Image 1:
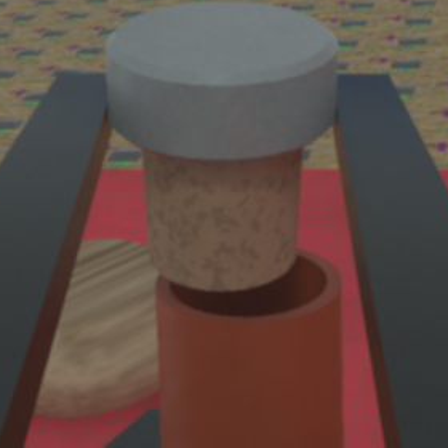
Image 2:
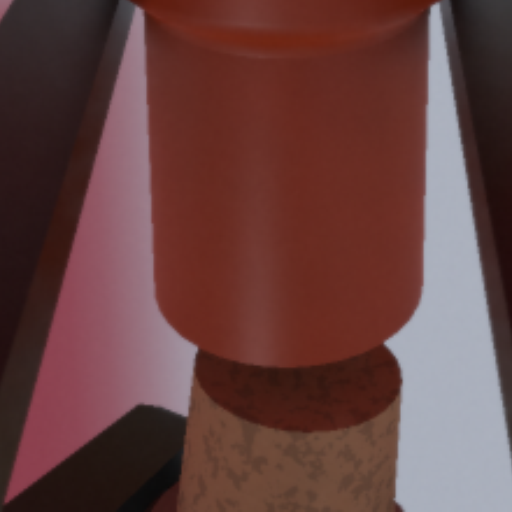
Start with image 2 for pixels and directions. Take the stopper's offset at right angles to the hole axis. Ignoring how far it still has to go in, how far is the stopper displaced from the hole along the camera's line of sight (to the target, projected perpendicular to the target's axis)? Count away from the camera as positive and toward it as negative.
-4.6 mm
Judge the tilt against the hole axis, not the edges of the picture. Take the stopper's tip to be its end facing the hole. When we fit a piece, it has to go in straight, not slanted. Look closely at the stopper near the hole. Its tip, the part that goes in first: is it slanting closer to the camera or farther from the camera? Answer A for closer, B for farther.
B
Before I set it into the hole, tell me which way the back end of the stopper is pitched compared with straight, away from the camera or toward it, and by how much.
Toward the camera by 5°
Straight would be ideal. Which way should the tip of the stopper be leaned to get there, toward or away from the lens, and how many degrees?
Toward the lens, 5°
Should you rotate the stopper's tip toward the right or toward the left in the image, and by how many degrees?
Toward the left, 5°
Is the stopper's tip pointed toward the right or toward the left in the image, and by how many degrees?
Toward the right, 5°
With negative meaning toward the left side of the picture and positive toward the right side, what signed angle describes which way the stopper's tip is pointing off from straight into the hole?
+5°
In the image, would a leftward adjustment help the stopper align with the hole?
Yes
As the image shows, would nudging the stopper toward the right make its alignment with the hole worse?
Yes
